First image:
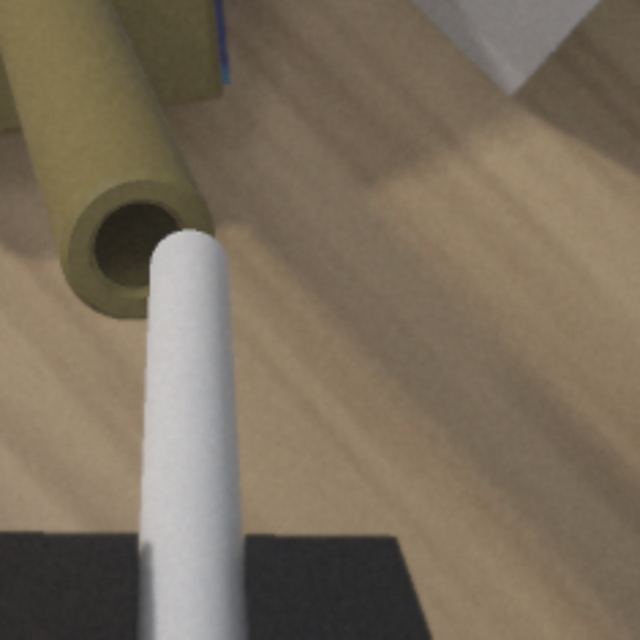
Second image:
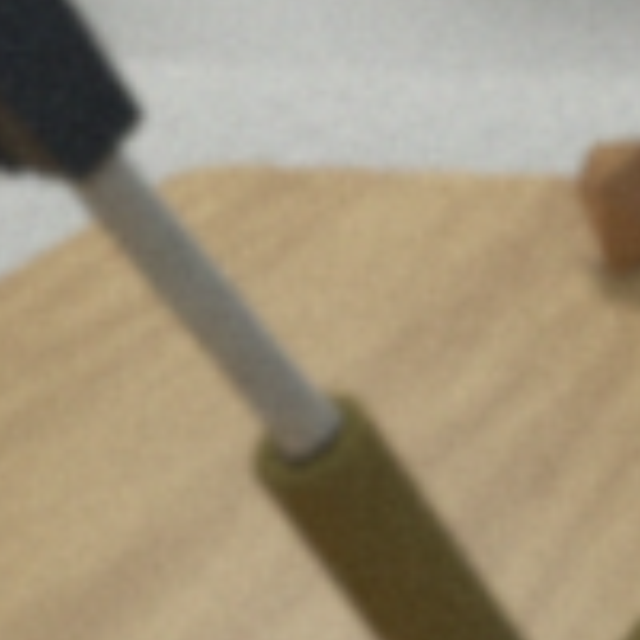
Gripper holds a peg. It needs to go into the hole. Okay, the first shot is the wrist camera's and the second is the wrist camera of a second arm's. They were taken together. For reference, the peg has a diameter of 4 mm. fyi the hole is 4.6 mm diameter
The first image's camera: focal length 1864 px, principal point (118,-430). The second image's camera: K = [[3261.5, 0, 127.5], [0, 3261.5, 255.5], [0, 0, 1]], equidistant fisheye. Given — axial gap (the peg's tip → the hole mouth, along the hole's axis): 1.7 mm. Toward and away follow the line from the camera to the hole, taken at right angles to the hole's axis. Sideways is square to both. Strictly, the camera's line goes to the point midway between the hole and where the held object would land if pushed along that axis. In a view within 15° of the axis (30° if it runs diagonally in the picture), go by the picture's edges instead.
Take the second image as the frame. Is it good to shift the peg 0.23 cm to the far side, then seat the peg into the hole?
No. Tilt the peg's tail end 3° right and 11° to the near side, pivoting on its tip. Then make that move, and push it straight in.

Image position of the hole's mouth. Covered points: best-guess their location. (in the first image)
(139,248)

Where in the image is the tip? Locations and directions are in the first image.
(189,268)

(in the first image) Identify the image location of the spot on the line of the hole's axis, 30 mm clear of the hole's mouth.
(285,639)

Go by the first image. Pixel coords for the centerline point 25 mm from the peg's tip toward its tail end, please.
(191,582)

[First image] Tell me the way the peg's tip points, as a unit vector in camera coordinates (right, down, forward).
[0.03, -0.10, 0.99]

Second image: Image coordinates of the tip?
(311,432)

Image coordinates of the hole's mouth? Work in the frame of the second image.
(305,437)

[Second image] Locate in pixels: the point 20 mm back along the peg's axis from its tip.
(115,193)

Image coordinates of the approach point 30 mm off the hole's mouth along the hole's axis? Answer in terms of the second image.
(57,90)

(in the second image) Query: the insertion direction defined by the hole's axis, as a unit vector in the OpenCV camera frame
[0.50, 0.68, 0.53]

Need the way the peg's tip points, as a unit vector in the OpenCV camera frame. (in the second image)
[0.59, 0.72, 0.36]

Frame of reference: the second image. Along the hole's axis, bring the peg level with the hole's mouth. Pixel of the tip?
(324,451)

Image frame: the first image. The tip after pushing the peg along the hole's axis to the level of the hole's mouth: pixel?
(183,252)
